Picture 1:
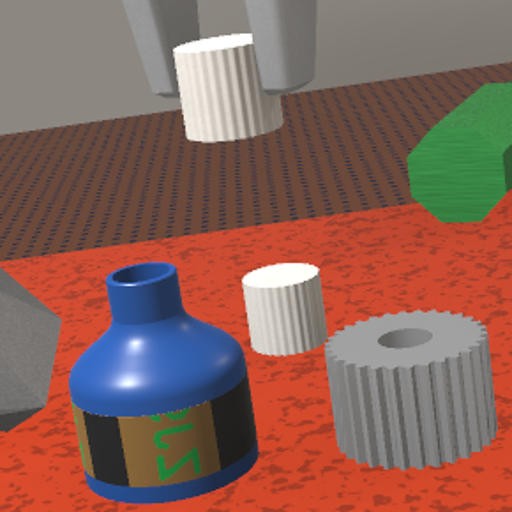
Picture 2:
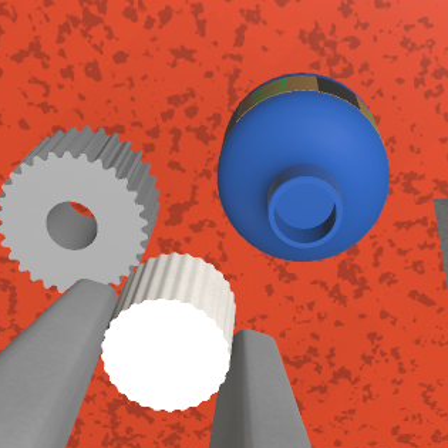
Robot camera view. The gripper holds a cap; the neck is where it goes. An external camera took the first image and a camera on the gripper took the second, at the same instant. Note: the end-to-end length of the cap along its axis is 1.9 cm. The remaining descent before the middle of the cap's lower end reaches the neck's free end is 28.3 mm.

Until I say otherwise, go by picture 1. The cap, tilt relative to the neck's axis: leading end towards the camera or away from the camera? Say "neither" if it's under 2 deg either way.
neither
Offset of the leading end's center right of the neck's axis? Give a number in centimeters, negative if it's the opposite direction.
2.50
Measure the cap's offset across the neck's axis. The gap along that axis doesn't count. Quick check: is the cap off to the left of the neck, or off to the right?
It's off to the right.
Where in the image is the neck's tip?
[140, 273]
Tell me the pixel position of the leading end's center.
[235, 130]
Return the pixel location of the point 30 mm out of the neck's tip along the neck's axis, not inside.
[118, 140]
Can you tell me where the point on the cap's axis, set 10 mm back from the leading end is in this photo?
[228, 84]
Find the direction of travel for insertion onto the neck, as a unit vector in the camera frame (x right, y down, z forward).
[0.14, 0.96, 0.23]
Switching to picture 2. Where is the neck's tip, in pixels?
[305, 213]
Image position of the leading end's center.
[178, 306]
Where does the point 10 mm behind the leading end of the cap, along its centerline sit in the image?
[172, 331]
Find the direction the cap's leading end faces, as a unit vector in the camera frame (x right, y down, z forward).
[0.01, -0.47, 0.89]
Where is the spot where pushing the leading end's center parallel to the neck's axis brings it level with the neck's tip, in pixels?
[192, 248]
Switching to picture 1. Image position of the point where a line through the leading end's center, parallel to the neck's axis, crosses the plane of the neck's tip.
[253, 255]
